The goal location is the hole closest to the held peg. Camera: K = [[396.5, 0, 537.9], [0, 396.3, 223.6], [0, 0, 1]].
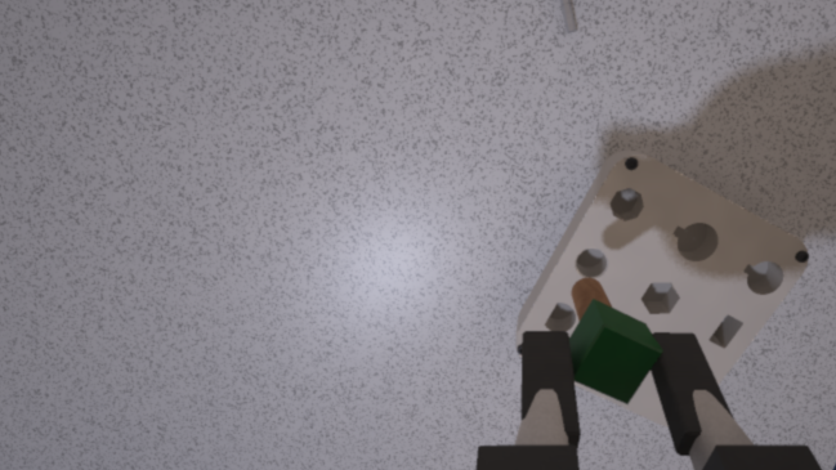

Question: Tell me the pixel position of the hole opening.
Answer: x=591, y=263
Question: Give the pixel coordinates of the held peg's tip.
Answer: x=587, y=292
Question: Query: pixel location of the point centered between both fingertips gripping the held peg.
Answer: x=607, y=342
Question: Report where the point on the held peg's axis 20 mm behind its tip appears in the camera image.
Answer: x=598, y=321
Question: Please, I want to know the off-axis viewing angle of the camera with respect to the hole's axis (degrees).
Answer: 21.9
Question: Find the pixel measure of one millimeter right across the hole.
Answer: 2.5
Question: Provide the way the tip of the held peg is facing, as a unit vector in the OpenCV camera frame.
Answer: [-0.04, -0.25, 0.97]
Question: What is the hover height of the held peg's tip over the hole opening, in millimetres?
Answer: 27.2
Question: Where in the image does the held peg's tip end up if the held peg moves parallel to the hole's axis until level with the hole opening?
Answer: x=580, y=263
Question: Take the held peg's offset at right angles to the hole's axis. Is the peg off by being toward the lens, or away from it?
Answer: Toward the lens, 1.5 mm.
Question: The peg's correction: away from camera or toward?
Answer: Away from the camera.
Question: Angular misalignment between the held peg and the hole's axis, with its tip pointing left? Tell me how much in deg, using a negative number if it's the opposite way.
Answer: 3.4
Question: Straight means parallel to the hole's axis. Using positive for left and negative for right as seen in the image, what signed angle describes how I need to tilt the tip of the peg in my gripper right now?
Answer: -3.4°
